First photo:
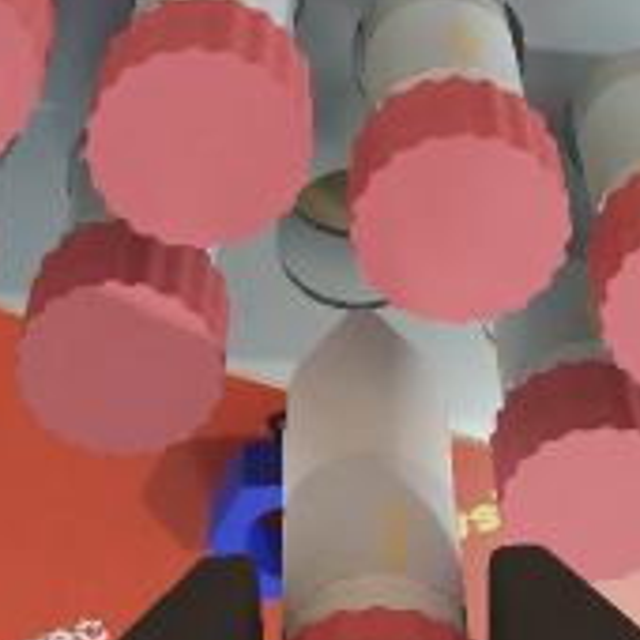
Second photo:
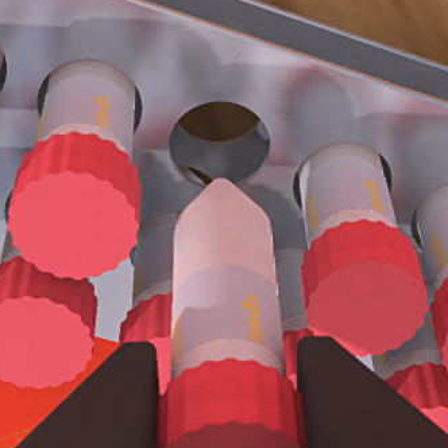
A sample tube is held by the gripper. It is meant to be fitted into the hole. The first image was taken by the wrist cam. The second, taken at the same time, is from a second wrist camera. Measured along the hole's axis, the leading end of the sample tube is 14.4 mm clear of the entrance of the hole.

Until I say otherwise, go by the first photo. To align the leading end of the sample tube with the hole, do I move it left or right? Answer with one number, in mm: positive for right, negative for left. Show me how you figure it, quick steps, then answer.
Tip at (362, 323), hole at (359, 240)
Gap along the axis ≈ 14.4 mm
Pushed straight in, it lands at (359, 248)
Its miss has a component of 0.6 px right
Scale that way ≈ 9.67 px/mm
Offset = 0.6 / 9.67 = 0.1 mm
Final answer: -0.1
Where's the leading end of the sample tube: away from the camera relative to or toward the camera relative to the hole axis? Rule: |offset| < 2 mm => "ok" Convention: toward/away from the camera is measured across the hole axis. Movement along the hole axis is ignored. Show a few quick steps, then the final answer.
The first photo: tip at (362, 323), hole at (359, 240)
The second photo: tip at (220, 187), hole at (219, 147)
Let g be the gap along the axis, d the offset away from the first photo's camera, and s the offset to the right in the first photo
s ≈ 0.1 mm
In the first photo it looks 8.1 mm out along the axis: 0.5 g + 0.86 d = 8.1
In the second photo it looks 6.4 mm out along the axis: 0.5 g - 0.86 d - 0.01 s = 6.4
Solving: g = 14.5 mm, d = 1.0 mm
Final answer: ok
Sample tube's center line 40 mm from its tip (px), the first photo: (372, 592)
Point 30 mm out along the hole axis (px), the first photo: (364, 408)
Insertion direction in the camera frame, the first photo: [-0.02, -0.63, 0.78]
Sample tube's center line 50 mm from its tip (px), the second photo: (229, 402)
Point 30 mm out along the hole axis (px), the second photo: (224, 249)
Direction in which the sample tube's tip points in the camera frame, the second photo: [-0.02, -0.63, 0.78]
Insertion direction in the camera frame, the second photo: [-0.02, -0.63, 0.78]
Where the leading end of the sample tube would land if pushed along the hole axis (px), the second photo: (219, 142)
